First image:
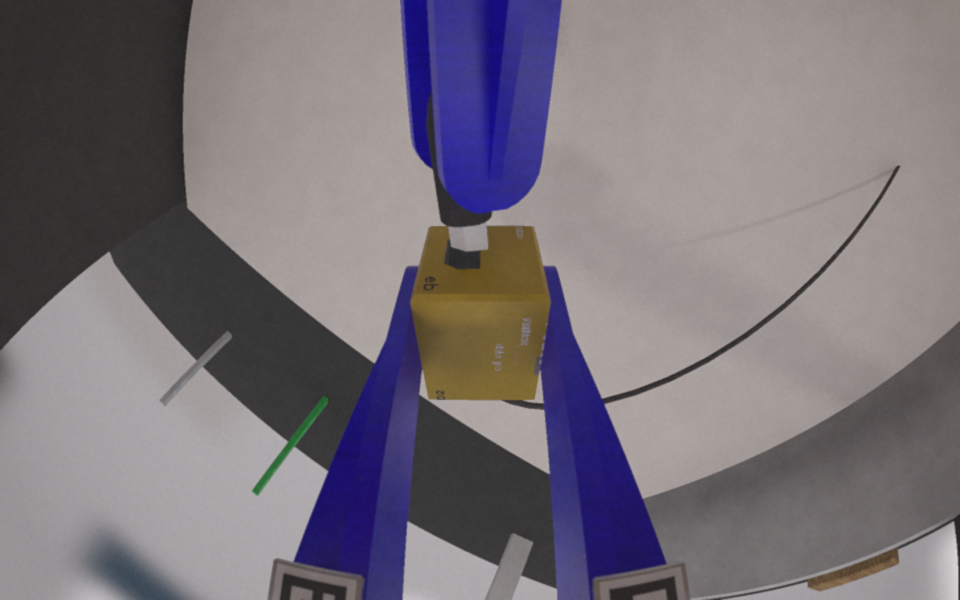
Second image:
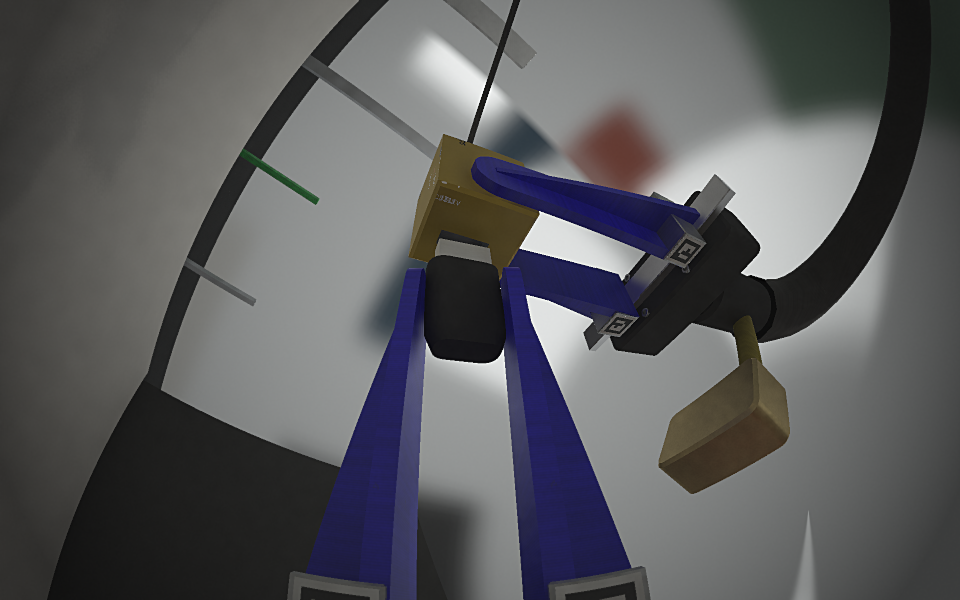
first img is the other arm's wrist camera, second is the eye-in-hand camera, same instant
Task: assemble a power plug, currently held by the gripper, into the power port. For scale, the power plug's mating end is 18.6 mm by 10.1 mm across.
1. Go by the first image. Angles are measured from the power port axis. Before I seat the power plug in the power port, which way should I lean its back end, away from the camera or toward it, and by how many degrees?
Away from the camera, by 3 degrees.
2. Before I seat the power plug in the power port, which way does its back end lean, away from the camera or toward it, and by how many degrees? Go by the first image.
Toward the camera, by 3 degrees.
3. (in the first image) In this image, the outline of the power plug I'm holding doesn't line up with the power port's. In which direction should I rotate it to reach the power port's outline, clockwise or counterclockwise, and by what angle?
Clockwise, 4°.
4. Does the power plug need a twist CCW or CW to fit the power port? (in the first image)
It needs a 4° twist CW.
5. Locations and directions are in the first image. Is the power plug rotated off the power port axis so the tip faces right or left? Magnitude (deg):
4° right
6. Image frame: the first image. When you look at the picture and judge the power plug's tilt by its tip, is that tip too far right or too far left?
The tip is too far right.
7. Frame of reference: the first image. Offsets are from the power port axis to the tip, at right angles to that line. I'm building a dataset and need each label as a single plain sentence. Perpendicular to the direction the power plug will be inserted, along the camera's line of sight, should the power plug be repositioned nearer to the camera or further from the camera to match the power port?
It should be repositioned nearer to the camera.
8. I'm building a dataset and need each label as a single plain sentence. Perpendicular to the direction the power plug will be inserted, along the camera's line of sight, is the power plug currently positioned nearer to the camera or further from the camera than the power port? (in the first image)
It is positioned further from the camera.
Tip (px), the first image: [468, 233]
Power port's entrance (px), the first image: [463, 250]
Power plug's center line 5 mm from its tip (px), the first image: [467, 218]
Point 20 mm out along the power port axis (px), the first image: [460, 189]
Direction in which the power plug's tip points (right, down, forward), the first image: [0.06, 0.73, 0.68]
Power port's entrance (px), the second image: [460, 247]
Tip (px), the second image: [460, 252]
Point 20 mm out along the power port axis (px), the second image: [461, 283]
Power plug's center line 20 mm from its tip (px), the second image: [463, 295]
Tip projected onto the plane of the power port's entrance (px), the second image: [460, 243]
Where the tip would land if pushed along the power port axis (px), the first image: [469, 249]
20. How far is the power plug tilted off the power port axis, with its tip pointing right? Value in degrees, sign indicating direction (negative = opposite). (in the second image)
-2
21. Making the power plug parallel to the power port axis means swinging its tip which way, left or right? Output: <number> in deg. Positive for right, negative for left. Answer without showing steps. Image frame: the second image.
2
